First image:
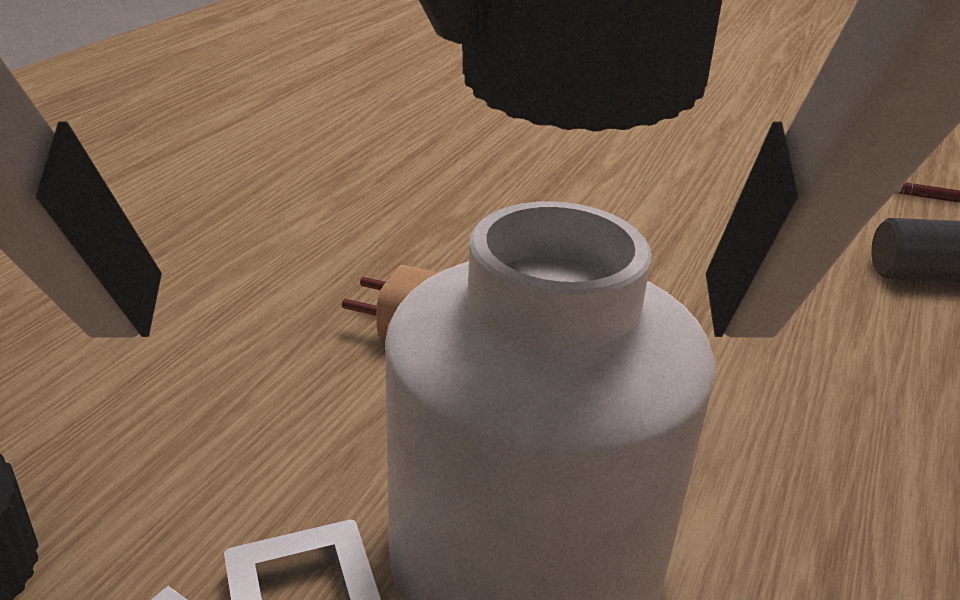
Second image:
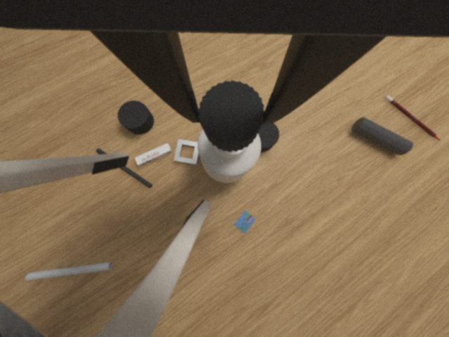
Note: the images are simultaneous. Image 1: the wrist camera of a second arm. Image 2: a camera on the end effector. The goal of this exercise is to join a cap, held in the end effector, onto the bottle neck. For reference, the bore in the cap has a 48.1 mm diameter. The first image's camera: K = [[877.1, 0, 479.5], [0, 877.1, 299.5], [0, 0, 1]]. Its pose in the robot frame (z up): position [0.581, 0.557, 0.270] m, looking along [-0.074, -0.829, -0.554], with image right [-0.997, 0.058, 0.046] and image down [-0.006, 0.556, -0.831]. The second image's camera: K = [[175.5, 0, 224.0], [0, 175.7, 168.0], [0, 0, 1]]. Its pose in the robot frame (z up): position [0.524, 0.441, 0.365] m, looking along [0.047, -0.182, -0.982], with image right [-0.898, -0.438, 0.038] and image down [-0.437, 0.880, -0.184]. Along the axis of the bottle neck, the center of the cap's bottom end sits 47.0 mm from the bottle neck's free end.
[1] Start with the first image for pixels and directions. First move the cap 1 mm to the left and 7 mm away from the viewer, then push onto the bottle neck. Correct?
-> Not yet. Swing the cap's rear end 6 deg away from the viewer, pivoting on its leading end. Then make that move, and push it straight on.
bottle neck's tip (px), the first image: x=560, y=241
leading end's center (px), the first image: x=583, y=72
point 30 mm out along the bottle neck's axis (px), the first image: x=572, y=132
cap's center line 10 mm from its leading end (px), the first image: x=587, y=28
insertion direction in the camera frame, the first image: [-0.05, 0.83, 0.55]
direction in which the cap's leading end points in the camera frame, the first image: [0.00, 0.77, 0.63]
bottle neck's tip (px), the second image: x=231, y=136
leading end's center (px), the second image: x=231, y=125
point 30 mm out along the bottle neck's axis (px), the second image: x=233, y=126
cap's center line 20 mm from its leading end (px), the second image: x=231, y=116
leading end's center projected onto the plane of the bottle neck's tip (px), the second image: x=228, y=141
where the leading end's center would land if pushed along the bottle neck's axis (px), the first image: x=562, y=255
